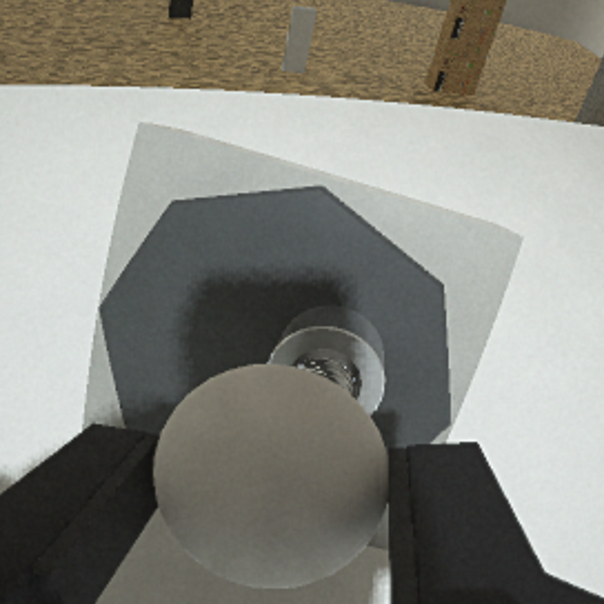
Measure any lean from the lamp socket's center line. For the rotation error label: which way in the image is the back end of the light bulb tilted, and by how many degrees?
Left, 6.7°
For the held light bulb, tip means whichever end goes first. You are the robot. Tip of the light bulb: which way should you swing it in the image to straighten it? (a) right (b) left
b
